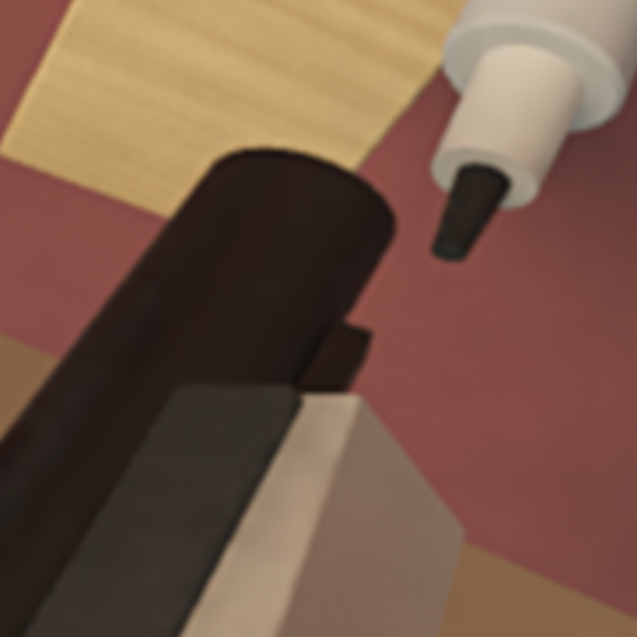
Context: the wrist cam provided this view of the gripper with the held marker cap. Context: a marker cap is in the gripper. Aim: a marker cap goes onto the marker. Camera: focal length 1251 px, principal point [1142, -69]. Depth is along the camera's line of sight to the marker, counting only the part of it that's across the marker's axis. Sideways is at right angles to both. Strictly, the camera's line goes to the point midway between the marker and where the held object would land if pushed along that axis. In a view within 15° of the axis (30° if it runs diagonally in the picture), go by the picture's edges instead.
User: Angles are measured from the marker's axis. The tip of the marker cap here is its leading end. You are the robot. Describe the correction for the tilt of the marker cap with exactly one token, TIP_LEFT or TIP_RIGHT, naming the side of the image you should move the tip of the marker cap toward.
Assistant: TIP_LEFT
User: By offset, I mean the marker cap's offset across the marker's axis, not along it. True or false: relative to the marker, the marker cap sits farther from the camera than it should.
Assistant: False
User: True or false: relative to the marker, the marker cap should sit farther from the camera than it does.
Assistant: True
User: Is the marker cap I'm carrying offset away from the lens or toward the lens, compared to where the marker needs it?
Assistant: It's offset toward the lens.
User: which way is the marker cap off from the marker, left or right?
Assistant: left
